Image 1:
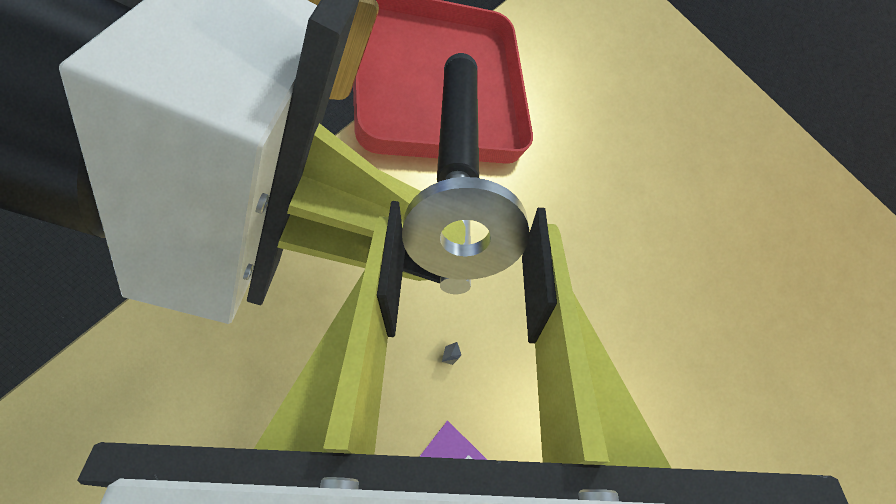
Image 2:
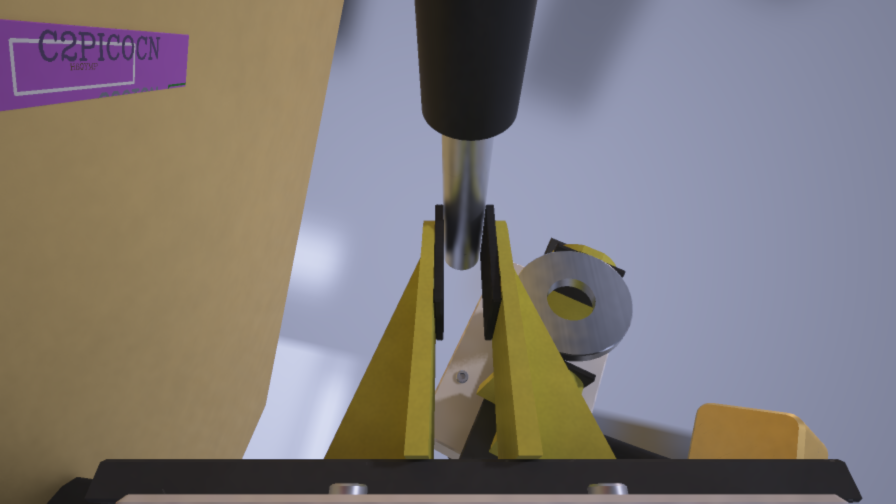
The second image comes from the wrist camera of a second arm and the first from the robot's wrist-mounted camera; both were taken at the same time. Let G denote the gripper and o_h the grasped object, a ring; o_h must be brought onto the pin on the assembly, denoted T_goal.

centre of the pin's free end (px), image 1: (455, 286)
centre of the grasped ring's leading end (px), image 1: (465, 227)
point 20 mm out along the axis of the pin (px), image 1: (453, 342)
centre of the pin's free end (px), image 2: (461, 254)
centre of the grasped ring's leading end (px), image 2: (571, 298)
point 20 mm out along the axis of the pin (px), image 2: (459, 286)
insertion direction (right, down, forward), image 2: [0.00, -0.53, -0.85]
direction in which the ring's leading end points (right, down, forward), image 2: [-0.11, -0.56, -0.82]
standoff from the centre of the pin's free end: 2.3 mm
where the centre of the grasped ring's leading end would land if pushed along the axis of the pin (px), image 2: (573, 295)
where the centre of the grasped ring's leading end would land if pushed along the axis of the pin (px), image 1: (465, 220)

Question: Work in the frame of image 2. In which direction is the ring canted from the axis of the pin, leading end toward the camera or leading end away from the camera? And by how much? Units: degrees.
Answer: 0°

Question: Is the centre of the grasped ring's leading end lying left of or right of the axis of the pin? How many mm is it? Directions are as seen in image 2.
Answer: right, 33.0 mm

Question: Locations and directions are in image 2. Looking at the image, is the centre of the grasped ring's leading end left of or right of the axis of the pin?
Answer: right

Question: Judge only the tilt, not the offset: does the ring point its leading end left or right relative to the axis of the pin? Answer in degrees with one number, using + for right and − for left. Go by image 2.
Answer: -7

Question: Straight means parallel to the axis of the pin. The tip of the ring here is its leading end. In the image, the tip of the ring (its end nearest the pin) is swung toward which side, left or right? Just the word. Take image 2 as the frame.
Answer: left

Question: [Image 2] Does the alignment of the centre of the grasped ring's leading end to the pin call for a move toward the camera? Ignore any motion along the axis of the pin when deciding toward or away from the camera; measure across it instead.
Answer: no

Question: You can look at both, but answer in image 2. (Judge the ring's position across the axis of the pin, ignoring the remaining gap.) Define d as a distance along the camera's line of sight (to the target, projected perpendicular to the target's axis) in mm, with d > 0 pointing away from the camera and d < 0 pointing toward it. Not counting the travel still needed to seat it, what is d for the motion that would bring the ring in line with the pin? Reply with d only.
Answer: 2.3

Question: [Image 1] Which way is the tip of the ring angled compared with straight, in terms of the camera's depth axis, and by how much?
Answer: Away from the camera, 7°

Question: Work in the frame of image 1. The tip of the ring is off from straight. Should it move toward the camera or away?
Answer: toward
